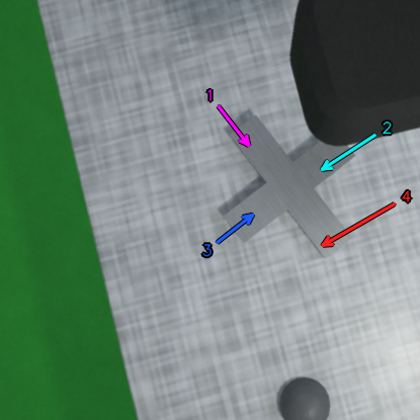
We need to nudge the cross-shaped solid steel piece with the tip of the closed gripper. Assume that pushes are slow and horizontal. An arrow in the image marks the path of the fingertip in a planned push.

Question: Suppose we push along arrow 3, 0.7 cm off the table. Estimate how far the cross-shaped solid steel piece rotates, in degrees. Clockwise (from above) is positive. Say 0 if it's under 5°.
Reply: 0
